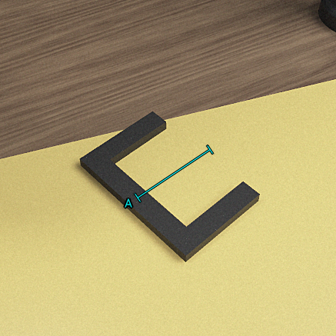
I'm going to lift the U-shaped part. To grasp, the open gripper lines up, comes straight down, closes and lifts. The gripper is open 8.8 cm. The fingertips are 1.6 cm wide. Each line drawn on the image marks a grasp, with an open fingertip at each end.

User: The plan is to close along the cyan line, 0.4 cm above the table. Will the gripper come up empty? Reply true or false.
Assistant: true
